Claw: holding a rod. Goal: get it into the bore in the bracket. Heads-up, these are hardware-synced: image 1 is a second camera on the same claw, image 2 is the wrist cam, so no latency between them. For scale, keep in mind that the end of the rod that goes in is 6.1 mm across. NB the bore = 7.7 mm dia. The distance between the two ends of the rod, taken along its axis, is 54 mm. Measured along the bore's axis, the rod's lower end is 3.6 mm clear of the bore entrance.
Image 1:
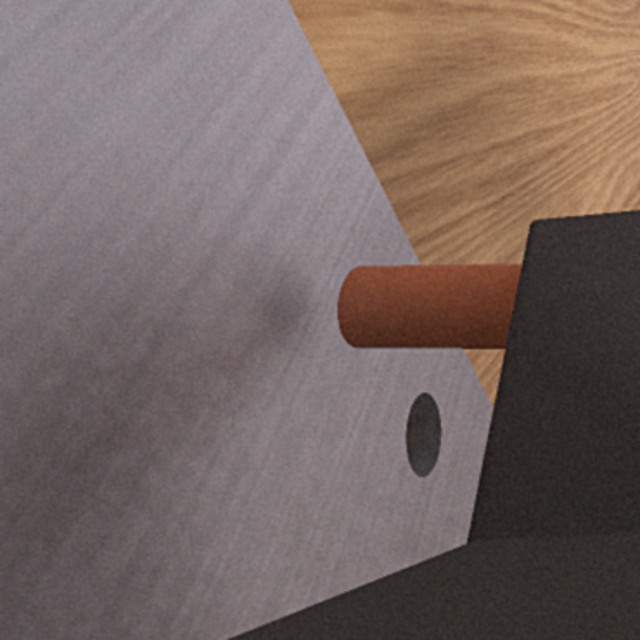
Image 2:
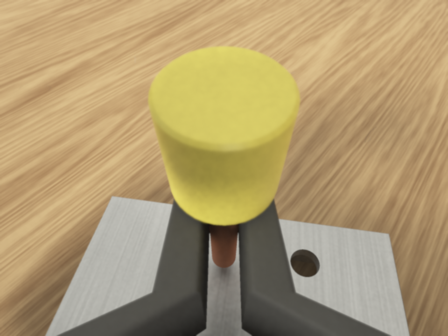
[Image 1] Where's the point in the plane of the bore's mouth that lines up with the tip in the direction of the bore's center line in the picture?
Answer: [315, 310]
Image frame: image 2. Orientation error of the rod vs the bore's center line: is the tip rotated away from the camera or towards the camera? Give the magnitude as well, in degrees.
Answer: 5° away
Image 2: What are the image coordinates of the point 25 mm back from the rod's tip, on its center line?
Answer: [224, 210]
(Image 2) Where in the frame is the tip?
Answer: [223, 255]
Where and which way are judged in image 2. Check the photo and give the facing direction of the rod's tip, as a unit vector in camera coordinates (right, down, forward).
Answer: [0.00, 0.58, 0.82]
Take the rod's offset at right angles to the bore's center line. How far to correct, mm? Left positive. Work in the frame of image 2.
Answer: -20.5 mm
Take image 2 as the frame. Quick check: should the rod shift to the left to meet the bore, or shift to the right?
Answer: It should shift to the right.
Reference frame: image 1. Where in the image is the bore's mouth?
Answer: [424, 434]
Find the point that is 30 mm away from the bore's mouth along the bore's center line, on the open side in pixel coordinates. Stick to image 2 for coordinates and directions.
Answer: [336, 197]
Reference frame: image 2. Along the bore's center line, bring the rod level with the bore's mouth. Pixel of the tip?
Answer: [223, 261]
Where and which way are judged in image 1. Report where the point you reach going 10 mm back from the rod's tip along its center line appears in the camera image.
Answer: [487, 306]
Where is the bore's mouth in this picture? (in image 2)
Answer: [304, 262]
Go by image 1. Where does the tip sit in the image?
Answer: [361, 306]
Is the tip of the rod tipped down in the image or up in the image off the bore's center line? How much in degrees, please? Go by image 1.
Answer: 4° up
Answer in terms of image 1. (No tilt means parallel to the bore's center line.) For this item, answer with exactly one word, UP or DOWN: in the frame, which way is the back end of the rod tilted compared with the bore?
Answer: DOWN
